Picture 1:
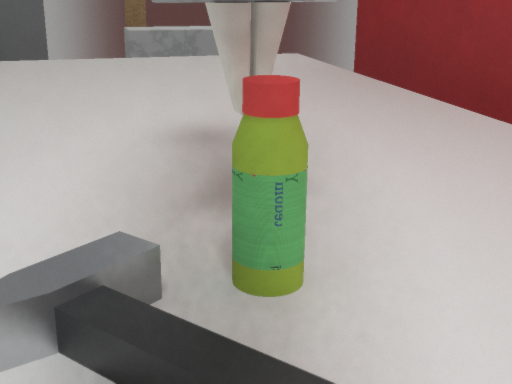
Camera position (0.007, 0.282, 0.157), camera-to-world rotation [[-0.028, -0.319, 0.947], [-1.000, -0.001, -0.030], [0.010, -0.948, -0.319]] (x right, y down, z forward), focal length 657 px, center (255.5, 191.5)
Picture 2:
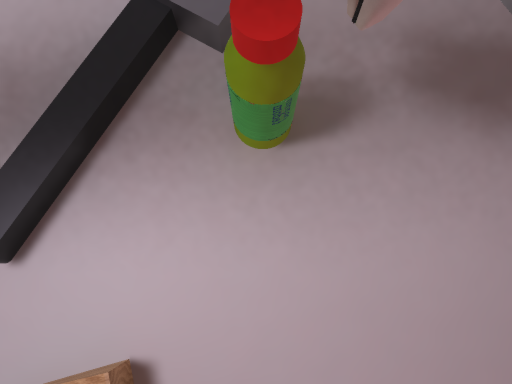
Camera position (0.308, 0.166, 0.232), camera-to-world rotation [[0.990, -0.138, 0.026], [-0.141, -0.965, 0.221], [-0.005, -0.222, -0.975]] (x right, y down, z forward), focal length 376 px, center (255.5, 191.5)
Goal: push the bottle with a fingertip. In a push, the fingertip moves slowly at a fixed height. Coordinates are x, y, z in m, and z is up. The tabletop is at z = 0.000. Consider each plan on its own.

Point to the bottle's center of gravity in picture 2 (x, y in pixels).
(263, 85)

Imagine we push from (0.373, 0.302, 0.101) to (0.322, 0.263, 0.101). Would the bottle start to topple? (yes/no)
yes

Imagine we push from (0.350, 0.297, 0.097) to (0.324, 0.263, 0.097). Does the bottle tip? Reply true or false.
true
